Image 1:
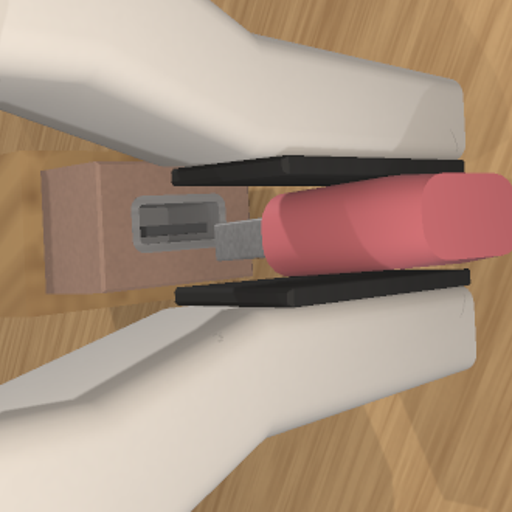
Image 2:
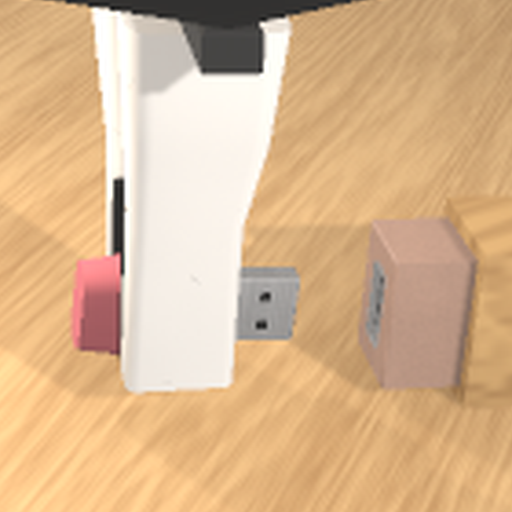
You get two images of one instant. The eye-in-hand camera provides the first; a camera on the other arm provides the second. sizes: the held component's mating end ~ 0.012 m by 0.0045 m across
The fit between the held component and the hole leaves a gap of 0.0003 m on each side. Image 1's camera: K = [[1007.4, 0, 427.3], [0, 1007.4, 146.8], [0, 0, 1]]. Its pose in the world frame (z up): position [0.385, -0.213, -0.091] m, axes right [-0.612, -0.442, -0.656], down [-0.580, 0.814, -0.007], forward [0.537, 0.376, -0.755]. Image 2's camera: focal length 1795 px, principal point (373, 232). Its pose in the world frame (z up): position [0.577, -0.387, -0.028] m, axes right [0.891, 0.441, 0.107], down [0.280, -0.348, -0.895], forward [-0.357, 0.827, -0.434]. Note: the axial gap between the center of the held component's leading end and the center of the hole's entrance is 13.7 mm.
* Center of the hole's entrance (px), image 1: (180, 222)
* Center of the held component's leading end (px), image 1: (254, 240)
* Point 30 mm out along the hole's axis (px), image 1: (336, 207)
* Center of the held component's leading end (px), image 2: (293, 303)
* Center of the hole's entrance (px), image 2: (376, 304)
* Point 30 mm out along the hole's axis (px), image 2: (201, 309)
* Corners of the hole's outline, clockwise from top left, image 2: (376, 264), (384, 278), (375, 343), (368, 328)
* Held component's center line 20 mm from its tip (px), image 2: (177, 304)
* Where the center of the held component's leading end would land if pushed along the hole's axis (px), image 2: (370, 301)
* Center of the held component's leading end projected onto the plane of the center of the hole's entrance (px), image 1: (189, 244)
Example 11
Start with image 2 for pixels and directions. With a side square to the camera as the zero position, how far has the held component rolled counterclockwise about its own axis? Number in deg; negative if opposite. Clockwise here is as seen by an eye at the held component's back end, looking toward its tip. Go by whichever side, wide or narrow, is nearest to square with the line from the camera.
-30
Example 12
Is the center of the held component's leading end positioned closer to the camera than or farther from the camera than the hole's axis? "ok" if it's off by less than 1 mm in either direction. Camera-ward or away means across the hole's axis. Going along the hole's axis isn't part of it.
Farther
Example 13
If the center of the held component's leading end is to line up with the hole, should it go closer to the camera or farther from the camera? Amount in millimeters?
3.3 mm closer
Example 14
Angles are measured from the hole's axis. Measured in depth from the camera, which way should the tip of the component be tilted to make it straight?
Toward the camera
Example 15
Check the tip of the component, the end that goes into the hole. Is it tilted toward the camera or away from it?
Away from it
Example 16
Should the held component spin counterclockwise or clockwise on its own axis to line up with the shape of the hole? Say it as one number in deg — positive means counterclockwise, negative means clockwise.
1
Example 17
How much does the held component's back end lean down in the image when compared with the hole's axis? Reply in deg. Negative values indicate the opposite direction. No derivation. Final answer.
-1
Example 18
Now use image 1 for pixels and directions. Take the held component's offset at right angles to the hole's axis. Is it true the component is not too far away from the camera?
No
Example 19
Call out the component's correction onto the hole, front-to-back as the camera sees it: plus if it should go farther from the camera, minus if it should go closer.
-1.1 mm
